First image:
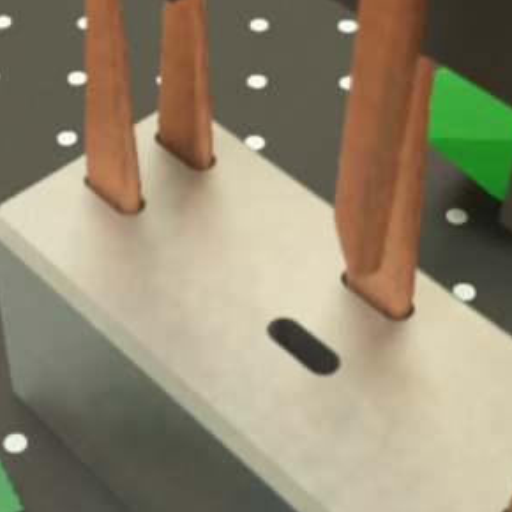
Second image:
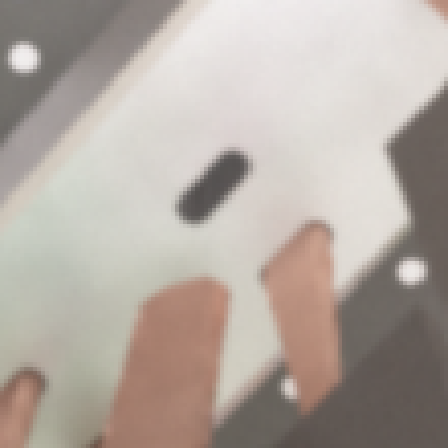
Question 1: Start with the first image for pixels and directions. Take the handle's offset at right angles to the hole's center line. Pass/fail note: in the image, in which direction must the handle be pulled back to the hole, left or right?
Left

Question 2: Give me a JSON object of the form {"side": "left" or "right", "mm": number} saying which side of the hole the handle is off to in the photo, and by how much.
{"side": "right", "mm": 5}

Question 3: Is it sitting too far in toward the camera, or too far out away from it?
Too far in toward the camera

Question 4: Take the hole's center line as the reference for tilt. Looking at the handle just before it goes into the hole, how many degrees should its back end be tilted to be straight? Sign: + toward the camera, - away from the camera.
-5°

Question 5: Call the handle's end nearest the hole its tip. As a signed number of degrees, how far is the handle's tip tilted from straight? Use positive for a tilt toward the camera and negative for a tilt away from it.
-5°

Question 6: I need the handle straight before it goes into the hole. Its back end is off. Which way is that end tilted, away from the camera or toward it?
Toward the camera.

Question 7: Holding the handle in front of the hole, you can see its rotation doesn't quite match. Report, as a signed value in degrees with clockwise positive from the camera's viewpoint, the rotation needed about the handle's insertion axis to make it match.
-30 degrees

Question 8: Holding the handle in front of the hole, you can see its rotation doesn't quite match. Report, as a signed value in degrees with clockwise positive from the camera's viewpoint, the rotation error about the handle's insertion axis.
+30 degrees
